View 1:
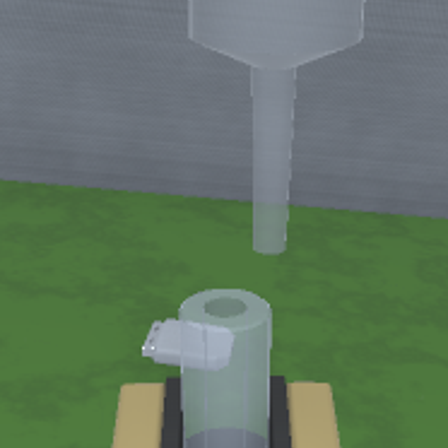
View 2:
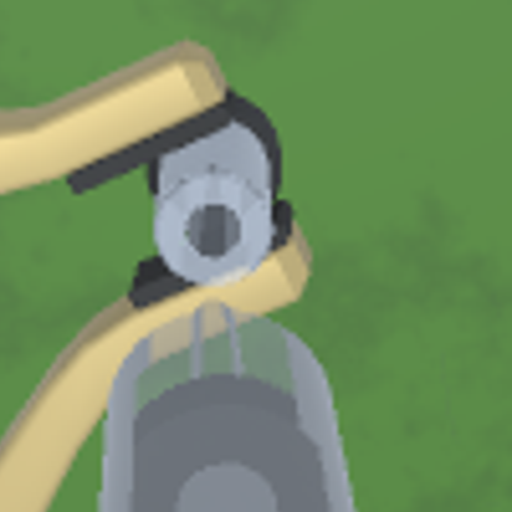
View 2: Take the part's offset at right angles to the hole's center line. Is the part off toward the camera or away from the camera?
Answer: away from the camera
